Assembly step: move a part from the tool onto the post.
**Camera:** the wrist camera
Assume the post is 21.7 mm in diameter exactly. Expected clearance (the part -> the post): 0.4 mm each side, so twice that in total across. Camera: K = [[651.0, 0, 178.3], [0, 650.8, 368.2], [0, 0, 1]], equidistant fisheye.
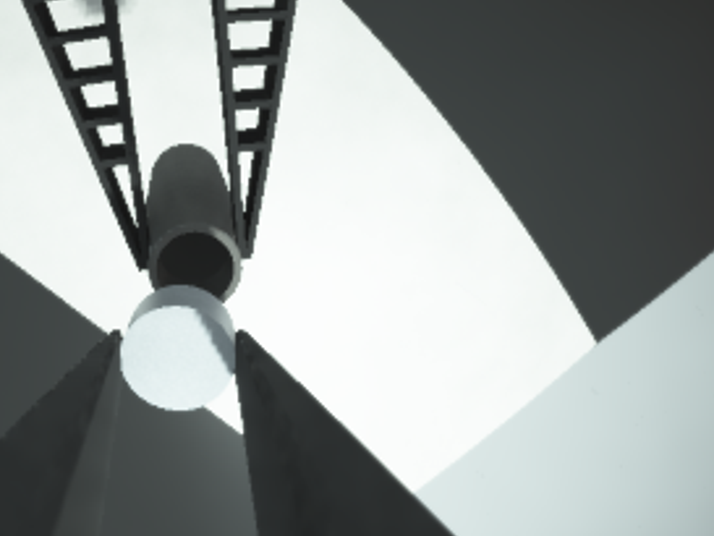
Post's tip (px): [195, 269]
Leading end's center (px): [181, 335]
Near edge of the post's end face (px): [192, 225]
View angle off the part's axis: 24°
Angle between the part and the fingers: 6°
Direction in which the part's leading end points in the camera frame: [0.07, -0.45, 0.89]
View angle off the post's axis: 19°
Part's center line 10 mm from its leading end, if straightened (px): [182, 354]
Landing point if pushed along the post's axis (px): [181, 332]
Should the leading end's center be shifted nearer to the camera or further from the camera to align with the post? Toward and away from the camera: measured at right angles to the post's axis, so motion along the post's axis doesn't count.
Nearer
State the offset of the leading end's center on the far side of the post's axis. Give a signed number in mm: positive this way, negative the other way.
+16
